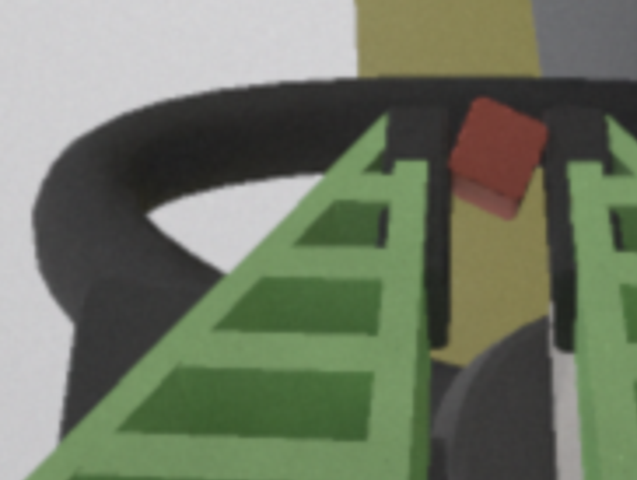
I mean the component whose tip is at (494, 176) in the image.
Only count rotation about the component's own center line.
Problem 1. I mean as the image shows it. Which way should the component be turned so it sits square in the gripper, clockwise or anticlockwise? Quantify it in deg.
23° anticlockwise
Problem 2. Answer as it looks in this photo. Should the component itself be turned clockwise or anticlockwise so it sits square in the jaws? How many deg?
23° anticlockwise
